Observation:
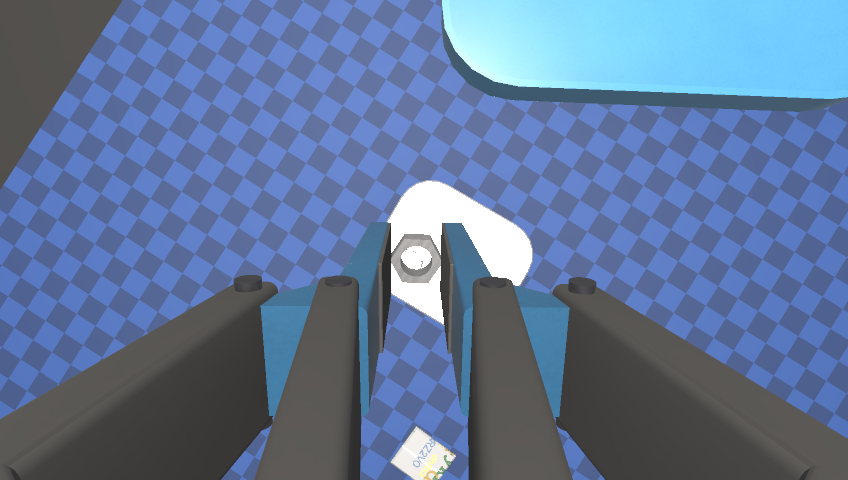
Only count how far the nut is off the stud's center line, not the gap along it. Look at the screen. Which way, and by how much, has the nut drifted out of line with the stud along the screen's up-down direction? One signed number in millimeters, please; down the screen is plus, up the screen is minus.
-2.5 mm

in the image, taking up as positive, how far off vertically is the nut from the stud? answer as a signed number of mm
+2.5 mm

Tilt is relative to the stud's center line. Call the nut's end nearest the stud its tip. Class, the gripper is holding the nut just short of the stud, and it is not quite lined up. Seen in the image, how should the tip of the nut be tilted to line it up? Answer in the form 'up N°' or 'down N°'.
down 17°

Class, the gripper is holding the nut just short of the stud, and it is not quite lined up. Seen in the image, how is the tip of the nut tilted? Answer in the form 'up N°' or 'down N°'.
up 17°

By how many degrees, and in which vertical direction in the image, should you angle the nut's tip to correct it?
17° down

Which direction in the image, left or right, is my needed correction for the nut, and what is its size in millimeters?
Left, 2.3 mm

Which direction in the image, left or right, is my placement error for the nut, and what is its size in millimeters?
Right, 2.3 mm

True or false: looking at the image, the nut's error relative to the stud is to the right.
True
